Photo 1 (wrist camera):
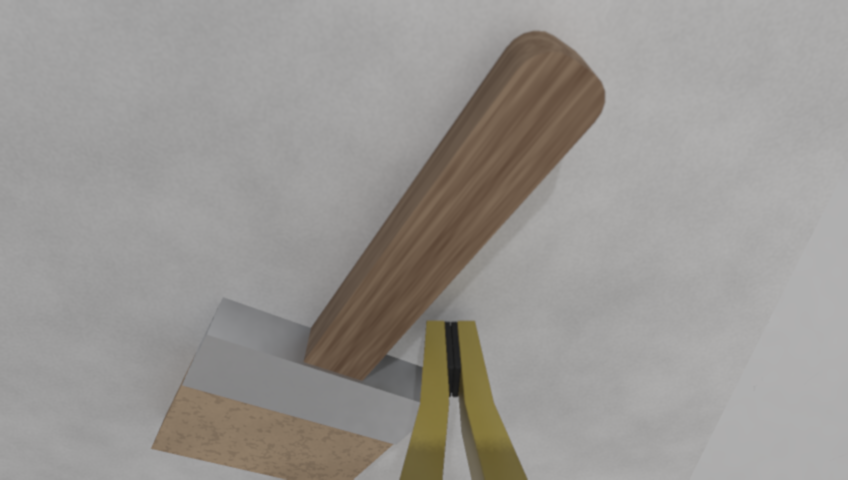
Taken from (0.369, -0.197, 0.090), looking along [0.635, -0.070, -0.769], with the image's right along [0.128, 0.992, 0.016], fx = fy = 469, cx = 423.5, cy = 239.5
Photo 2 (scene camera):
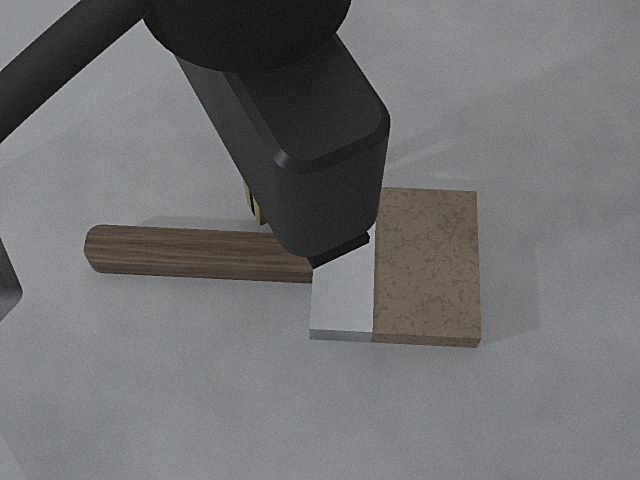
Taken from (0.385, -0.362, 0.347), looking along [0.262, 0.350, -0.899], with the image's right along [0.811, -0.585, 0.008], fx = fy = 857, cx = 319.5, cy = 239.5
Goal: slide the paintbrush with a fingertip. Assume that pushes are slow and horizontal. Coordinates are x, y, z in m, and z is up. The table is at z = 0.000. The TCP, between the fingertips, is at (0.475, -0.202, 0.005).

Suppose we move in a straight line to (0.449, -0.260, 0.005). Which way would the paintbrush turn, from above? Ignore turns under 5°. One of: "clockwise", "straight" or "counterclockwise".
counterclockwise

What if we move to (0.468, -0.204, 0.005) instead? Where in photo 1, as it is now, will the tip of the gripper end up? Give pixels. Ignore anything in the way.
(439, 320)

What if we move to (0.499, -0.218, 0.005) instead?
(407, 388)

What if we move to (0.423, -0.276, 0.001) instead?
(109, 209)
